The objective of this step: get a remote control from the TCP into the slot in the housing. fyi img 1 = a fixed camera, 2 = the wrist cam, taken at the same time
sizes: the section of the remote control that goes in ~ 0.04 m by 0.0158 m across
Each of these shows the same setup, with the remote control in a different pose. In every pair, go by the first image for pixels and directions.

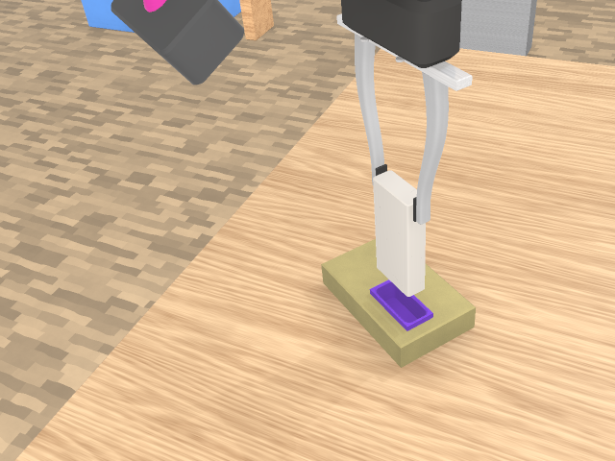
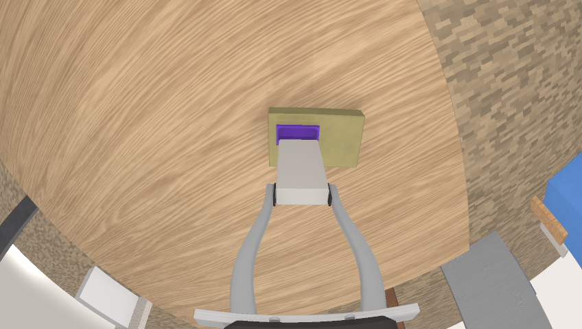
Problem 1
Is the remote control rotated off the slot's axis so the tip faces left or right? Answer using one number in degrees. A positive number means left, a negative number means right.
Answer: 0
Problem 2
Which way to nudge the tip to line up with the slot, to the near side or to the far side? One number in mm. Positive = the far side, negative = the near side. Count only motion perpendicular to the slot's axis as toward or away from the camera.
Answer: 0.0
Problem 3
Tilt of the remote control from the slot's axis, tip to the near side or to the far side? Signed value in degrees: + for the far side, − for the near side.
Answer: 0
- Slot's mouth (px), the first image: (400, 300)
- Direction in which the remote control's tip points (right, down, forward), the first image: [0.10, 0.77, 0.63]

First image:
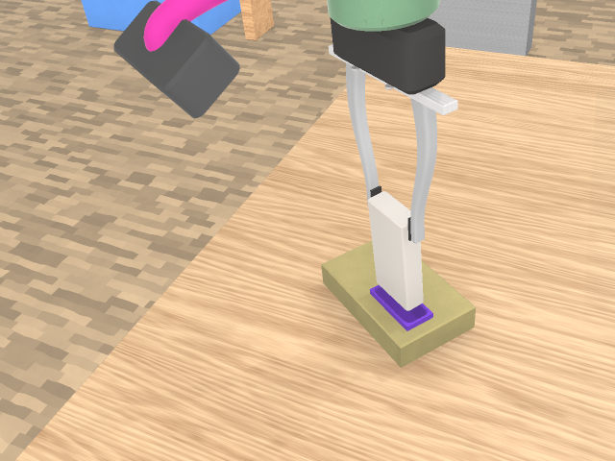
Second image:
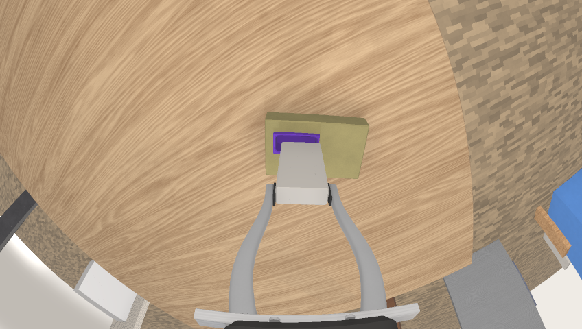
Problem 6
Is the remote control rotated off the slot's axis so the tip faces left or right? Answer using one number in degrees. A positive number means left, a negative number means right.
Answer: -3
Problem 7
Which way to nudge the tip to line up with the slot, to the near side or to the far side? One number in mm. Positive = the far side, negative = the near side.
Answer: -5.9
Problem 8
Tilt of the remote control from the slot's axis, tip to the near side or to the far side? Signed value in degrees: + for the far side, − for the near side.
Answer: 2
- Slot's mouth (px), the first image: (400, 300)
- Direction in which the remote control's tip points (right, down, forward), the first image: [0.14, 0.75, 0.65]

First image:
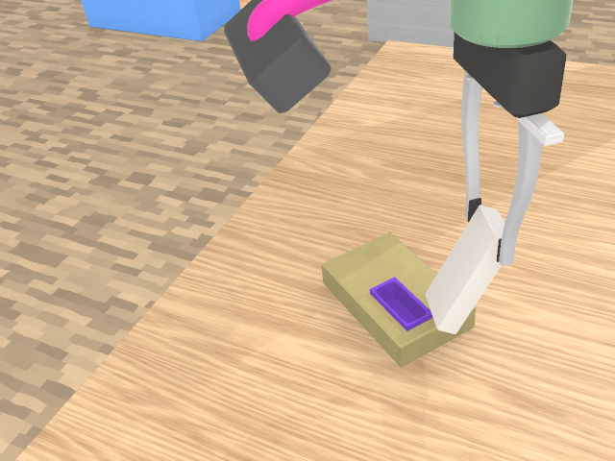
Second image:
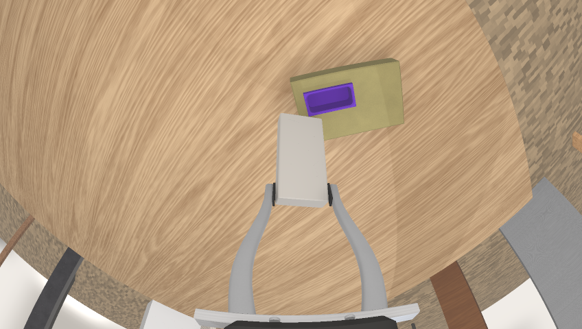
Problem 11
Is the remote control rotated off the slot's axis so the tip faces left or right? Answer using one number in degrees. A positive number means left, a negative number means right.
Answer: 26
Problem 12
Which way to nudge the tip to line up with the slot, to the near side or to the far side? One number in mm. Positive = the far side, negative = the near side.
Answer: 19.5
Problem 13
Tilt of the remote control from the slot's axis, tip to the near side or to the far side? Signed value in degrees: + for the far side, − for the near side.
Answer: -12
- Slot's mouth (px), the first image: (400, 300)
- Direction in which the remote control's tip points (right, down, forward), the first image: [-0.37, 0.79, 0.49]

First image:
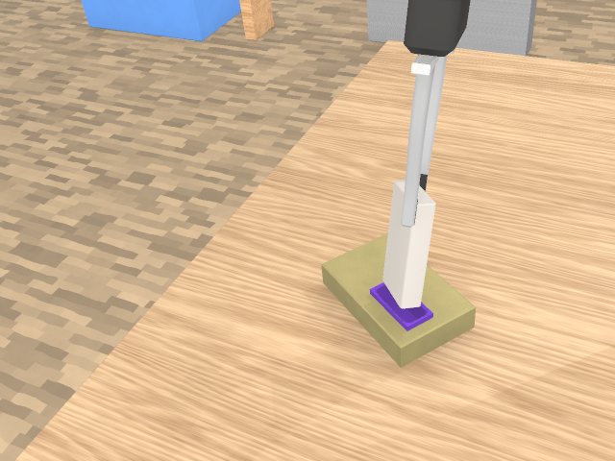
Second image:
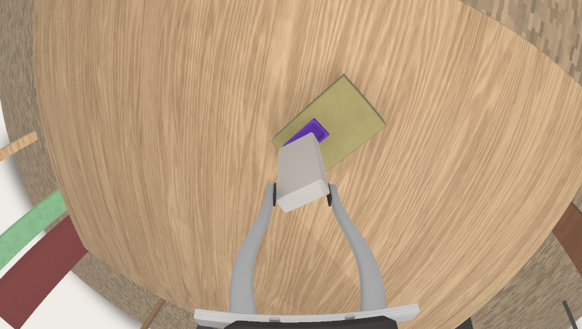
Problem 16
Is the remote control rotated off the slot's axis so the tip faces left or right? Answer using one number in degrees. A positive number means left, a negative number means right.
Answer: 7
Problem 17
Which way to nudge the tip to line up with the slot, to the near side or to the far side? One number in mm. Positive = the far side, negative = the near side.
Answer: 4.7
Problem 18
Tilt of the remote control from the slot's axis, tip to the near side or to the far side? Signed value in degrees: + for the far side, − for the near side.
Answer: -12
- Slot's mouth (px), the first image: (400, 300)
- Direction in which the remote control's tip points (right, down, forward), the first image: [-0.05, 0.88, 0.47]
